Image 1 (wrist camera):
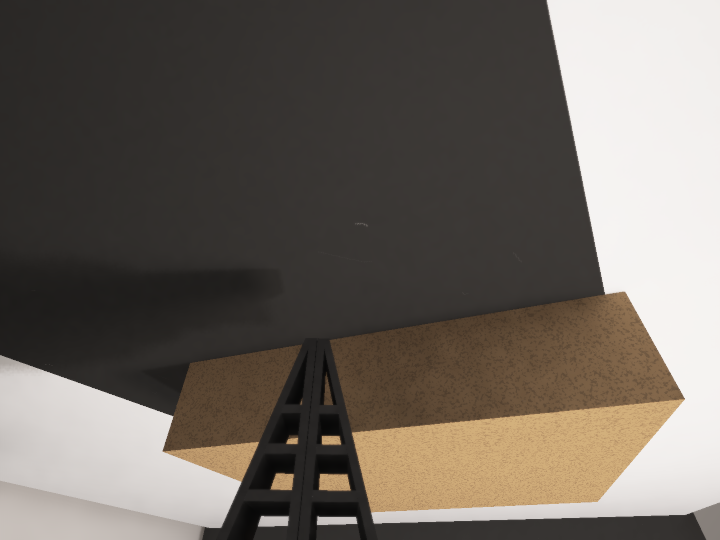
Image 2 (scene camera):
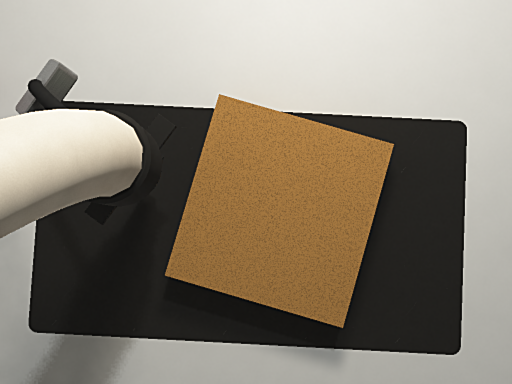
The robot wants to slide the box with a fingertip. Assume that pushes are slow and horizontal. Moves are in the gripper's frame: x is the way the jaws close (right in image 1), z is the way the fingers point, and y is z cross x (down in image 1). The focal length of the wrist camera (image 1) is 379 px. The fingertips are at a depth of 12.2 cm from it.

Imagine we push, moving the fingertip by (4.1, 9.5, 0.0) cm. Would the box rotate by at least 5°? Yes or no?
No
